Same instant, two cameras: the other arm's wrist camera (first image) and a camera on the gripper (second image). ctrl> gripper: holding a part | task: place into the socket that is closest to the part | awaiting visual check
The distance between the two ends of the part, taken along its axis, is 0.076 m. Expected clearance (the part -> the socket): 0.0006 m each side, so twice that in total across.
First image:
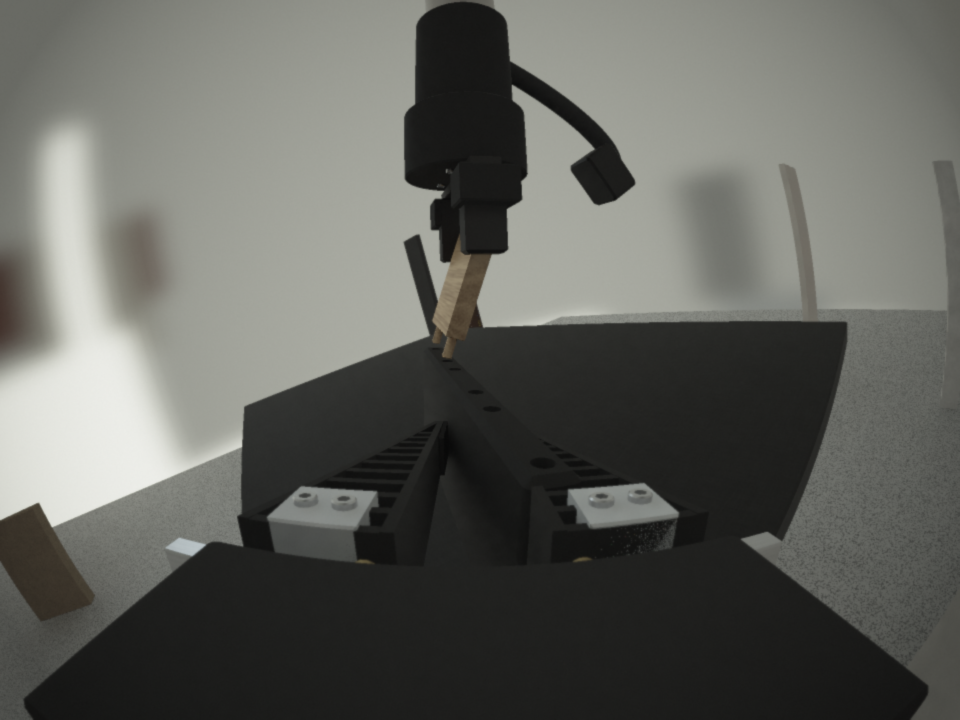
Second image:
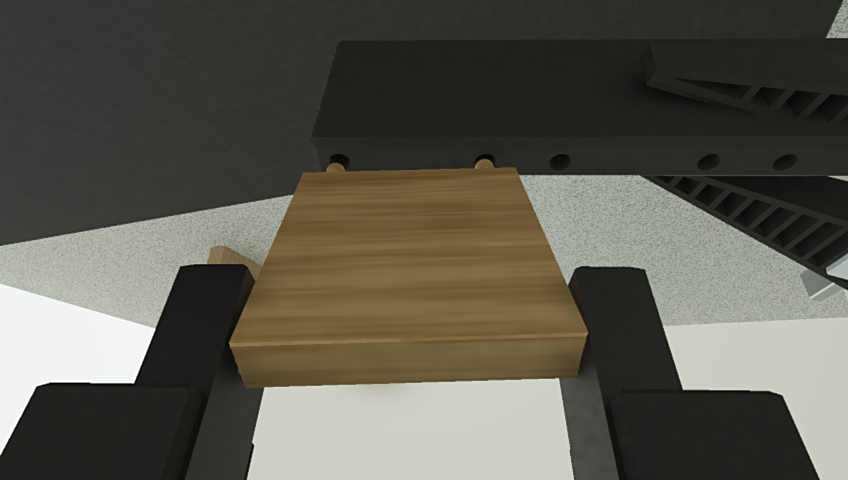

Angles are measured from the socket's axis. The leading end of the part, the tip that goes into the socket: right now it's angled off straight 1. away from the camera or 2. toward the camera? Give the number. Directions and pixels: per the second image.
1
